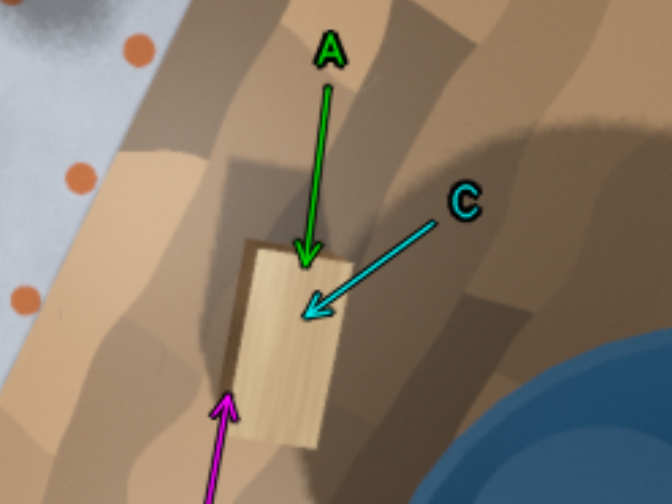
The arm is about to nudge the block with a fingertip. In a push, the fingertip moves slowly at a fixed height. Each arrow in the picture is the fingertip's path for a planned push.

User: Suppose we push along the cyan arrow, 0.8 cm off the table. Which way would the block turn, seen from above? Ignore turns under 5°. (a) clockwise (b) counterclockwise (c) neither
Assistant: b
